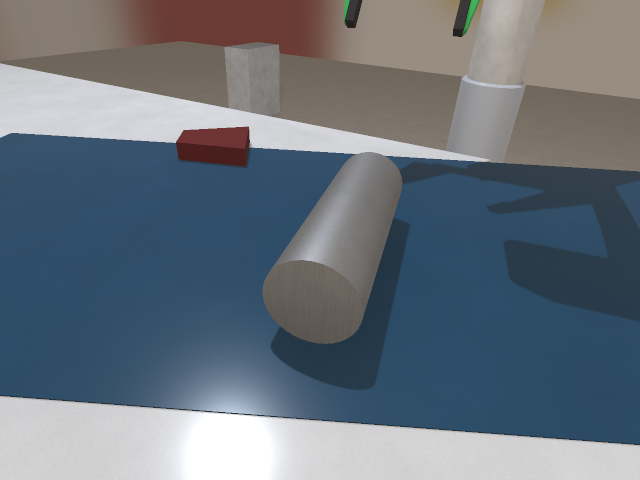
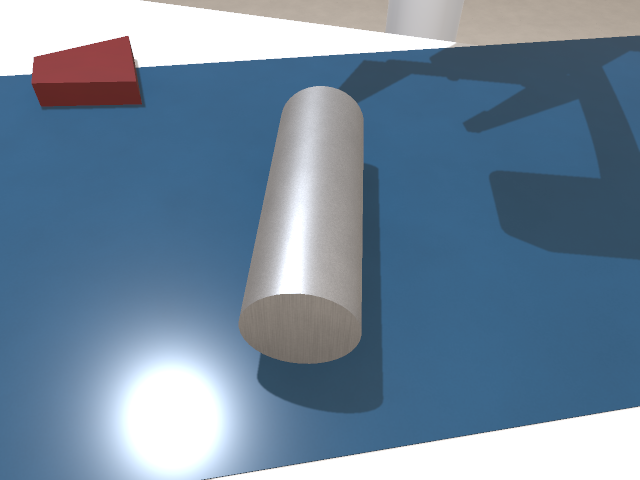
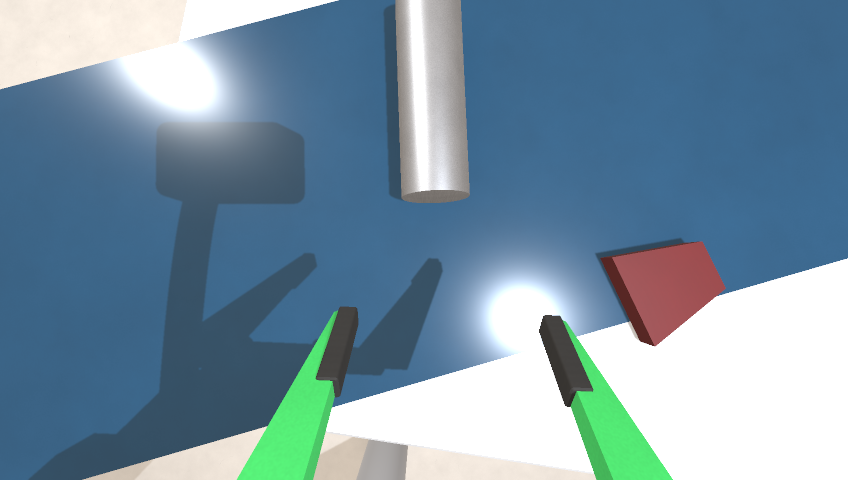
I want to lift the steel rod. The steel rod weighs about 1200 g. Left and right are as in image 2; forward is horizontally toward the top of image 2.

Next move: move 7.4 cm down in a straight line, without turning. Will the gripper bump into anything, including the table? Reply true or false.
false
